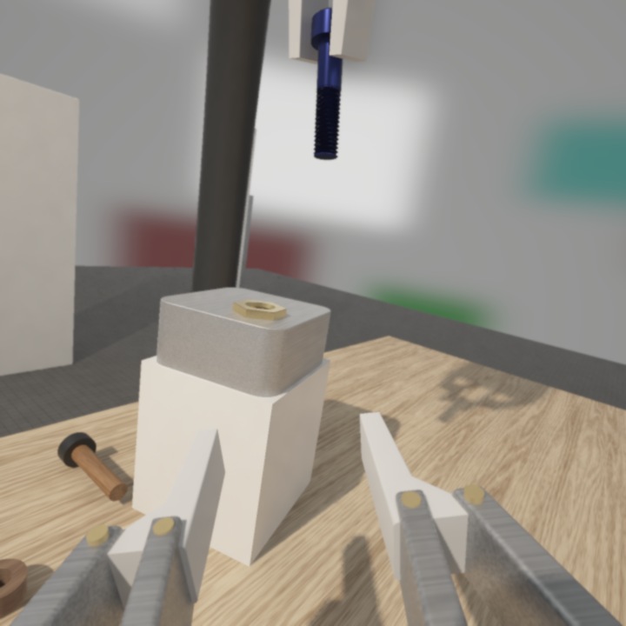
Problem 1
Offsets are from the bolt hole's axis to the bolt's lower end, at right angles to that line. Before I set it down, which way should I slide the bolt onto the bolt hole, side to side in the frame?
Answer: Left
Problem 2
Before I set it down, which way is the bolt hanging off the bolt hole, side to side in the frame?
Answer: Right
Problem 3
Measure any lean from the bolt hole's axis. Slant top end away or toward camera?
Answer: toward
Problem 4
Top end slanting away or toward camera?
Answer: away
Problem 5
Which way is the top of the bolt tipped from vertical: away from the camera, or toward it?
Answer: away
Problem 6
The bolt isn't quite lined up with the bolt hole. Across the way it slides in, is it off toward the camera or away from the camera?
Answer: toward
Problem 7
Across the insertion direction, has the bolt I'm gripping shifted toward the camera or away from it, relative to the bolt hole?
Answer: It has shifted toward the camera.
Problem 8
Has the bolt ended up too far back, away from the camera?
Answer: No
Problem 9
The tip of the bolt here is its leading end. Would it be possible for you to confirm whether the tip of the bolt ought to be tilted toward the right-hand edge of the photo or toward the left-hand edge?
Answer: It ought to be tilted toward the left-hand edge.
